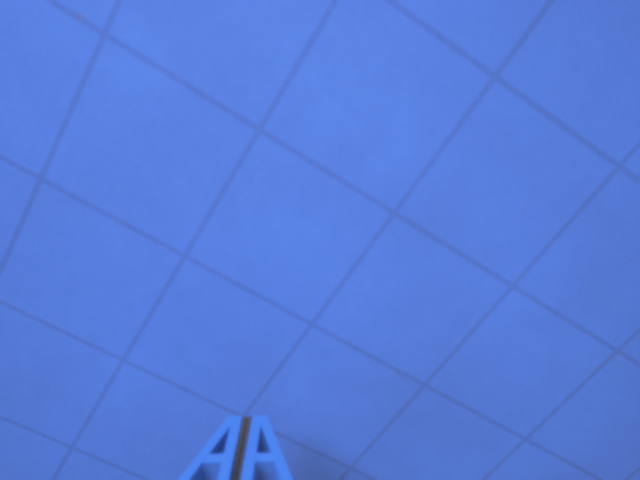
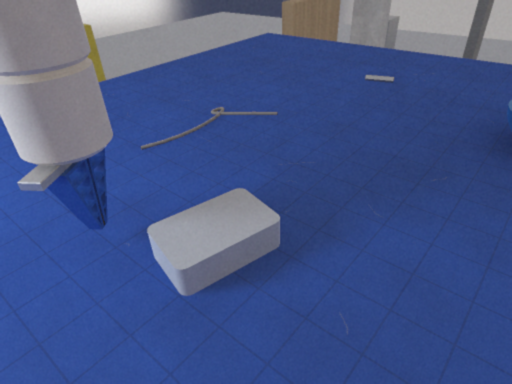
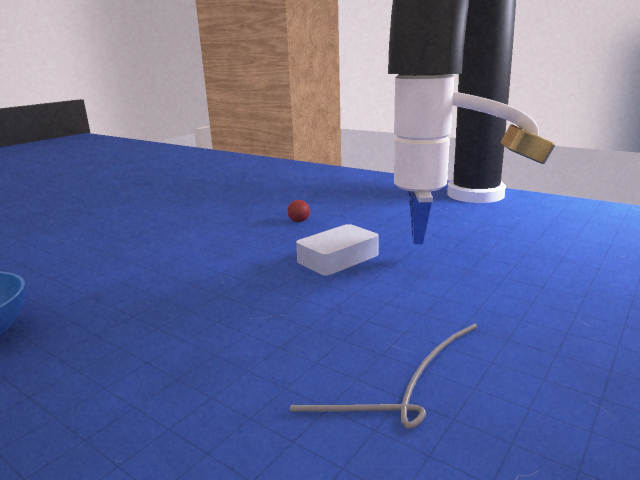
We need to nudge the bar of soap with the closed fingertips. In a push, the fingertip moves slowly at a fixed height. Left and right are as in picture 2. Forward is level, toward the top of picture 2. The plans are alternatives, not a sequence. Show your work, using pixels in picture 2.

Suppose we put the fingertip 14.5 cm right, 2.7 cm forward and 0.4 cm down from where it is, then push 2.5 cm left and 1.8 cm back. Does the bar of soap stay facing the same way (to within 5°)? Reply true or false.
Center of mass: [216, 236]
Path: [279, 203] to [250, 217]
Looking along the push, its line passes 0.1 cm right of the center of mass.
That leaves almost no lever to turn it.
Answer: true

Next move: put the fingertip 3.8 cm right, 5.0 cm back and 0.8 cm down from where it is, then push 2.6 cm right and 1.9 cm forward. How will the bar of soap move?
Center of mass: [216, 236]
Path: [130, 280] to [173, 258]
Looking along the push, its line passes 0.1 cm left of the center of mass.
That leaves almost no lever to turn it.
Answer: It slides along with almost no turn.
